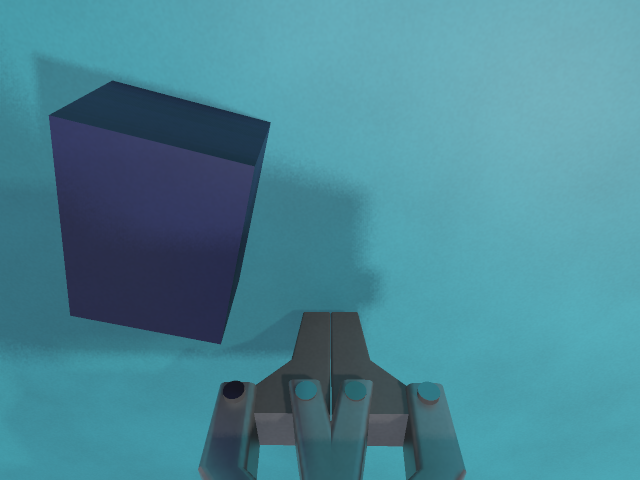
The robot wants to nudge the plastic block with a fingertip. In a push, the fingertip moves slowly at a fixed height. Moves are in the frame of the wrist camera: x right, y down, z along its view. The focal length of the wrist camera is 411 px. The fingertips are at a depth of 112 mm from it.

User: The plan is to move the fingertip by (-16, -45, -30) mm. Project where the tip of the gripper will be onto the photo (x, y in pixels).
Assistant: (253, 133)

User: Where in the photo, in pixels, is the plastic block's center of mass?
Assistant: (169, 219)

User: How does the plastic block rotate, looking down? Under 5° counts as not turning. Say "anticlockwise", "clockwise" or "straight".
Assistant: anticlockwise
